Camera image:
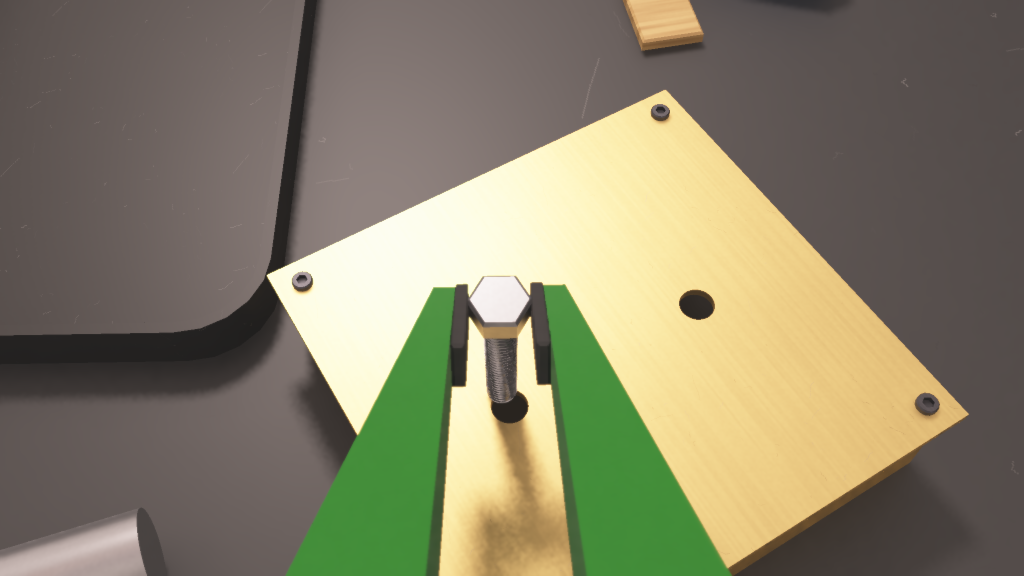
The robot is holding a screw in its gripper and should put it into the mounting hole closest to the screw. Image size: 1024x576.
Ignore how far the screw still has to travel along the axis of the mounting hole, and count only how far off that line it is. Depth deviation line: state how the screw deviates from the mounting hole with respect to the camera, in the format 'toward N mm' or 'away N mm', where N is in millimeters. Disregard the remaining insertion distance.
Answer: away 3 mm
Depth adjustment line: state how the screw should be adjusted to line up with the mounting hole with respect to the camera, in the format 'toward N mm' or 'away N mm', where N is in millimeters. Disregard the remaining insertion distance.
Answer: toward 3 mm
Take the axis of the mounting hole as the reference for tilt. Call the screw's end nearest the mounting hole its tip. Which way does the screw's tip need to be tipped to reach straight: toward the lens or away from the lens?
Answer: Toward the lens, by 4°.
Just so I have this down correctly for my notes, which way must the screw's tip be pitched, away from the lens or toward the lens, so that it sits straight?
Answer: Toward
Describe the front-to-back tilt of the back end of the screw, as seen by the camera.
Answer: Leaning toward the camera
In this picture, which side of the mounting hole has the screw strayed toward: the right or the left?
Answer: It has strayed toward the left.
